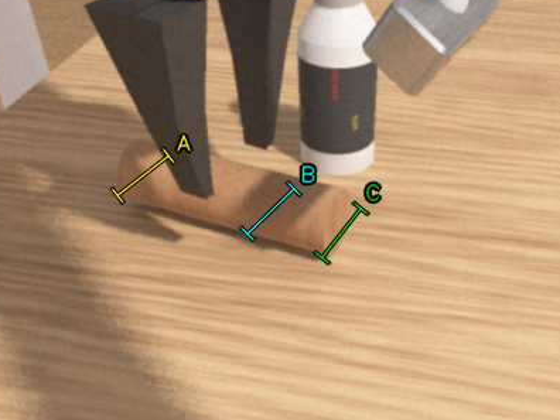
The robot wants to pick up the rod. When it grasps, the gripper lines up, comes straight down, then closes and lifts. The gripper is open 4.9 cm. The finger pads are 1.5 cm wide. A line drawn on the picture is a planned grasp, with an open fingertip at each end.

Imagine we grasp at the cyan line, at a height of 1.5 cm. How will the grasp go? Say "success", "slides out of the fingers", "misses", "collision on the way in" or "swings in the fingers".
success
